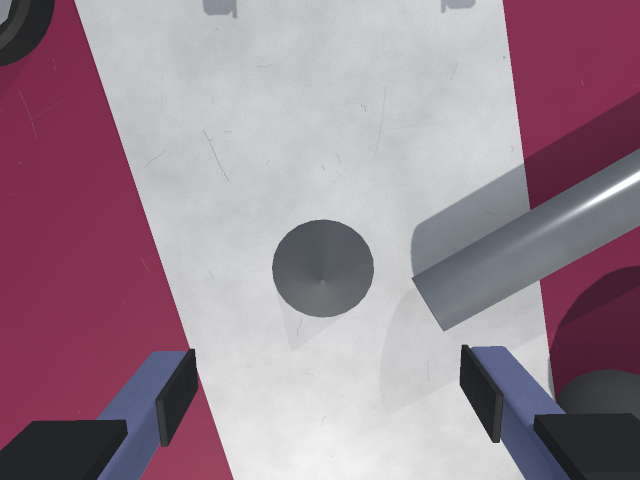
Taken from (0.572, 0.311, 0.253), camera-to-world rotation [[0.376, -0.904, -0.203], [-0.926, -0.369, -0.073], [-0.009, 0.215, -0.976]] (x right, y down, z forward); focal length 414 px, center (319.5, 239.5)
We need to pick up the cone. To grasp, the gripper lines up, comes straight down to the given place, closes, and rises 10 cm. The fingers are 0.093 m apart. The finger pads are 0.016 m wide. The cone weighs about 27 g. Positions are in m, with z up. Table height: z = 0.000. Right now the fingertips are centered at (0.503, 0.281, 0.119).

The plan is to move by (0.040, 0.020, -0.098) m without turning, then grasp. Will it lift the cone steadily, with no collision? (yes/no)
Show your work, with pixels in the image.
Open fingertips: (238, 206) and (403, 203)
Their height above the table: 0.021 m
Way in: clear.
Between the pads: nothing. They close 0.029 m to the side of it.
Answer: no

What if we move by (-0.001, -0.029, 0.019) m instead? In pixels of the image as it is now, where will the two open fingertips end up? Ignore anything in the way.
(265, 432) and (561, 429)

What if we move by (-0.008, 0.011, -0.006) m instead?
(167, 369) and (418, 365)
